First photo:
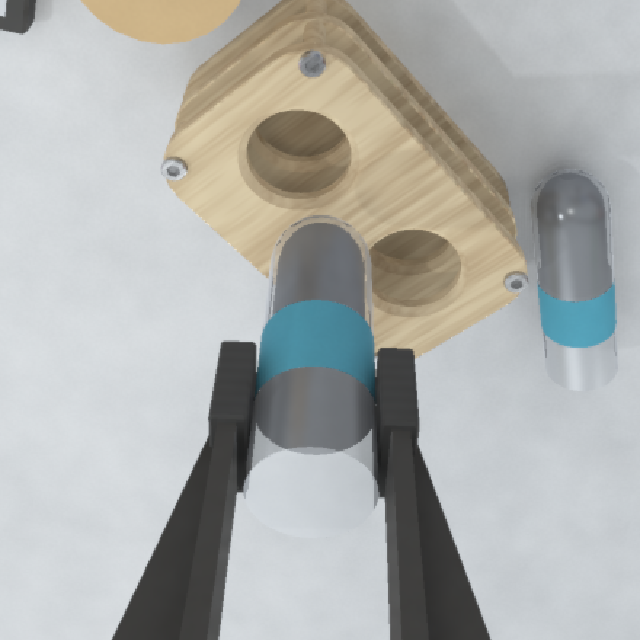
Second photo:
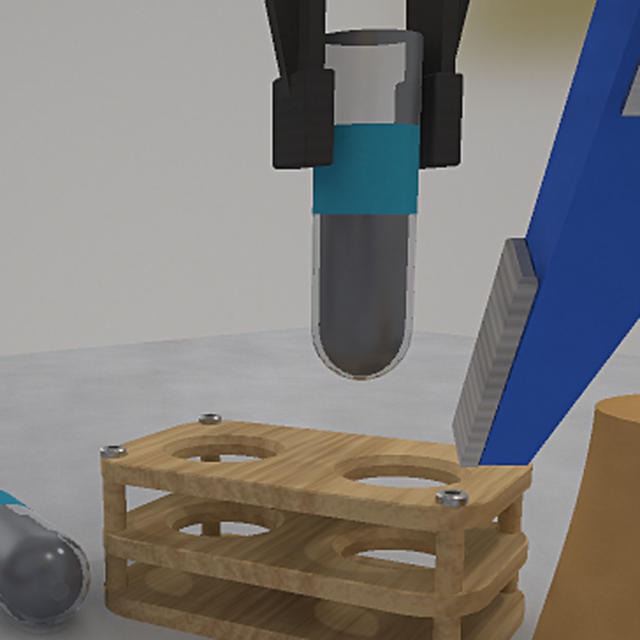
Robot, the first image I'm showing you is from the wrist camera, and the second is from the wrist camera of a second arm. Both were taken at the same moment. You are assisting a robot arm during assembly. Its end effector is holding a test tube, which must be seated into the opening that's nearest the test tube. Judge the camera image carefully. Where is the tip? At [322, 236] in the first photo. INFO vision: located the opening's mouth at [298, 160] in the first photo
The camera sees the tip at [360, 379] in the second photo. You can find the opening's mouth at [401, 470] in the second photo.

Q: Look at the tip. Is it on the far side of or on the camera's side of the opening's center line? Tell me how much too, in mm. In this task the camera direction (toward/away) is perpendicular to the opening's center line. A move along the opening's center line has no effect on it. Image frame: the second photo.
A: Far side, 4.2 mm
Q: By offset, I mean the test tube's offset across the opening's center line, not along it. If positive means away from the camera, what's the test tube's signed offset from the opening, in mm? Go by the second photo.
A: +4.2 mm
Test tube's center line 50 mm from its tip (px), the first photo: [314, 414]
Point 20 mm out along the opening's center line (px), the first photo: [293, 211]
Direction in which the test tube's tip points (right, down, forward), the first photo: [0.01, -0.51, 0.86]
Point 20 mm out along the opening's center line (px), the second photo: [404, 372]
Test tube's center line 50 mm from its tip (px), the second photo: [366, 125]
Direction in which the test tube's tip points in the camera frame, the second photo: [0.01, 0.98, 0.20]
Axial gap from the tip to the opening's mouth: 17.8 mm
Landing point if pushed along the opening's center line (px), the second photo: [358, 463]
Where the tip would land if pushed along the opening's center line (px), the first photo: [324, 189]
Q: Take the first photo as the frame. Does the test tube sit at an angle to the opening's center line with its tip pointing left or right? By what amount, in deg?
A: 0°
